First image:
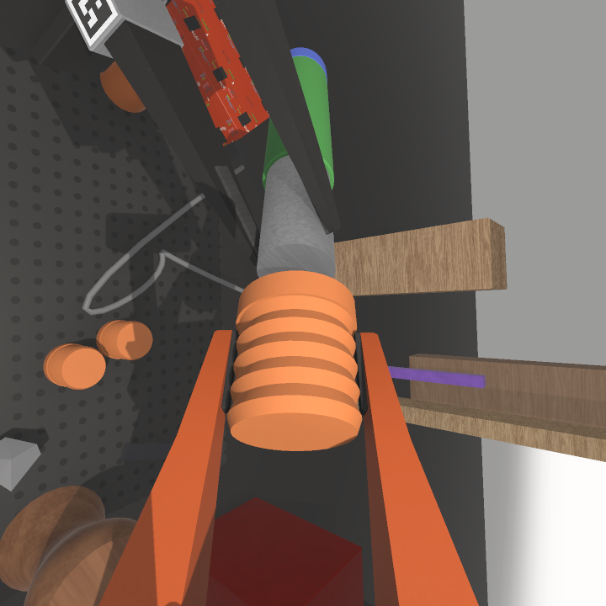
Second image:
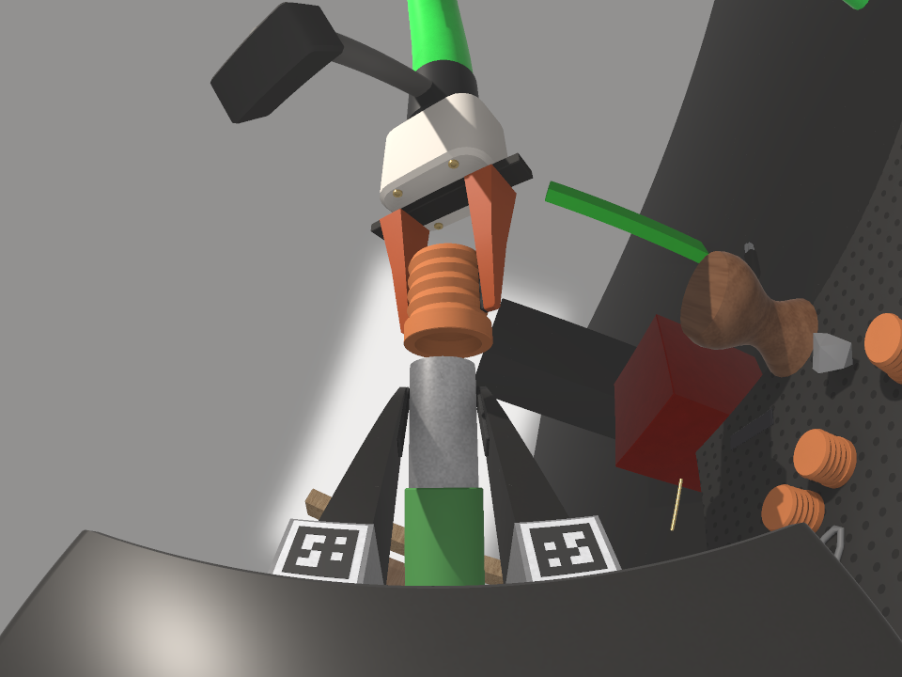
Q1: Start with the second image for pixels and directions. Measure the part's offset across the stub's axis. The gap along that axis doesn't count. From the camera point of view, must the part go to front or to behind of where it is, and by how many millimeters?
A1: To front, 4.4 mm

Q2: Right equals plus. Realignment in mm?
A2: -2.5 mm

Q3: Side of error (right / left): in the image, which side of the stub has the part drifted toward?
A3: Right

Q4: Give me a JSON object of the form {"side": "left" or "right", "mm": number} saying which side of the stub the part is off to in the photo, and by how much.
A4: {"side": "right", "mm": 2.5}
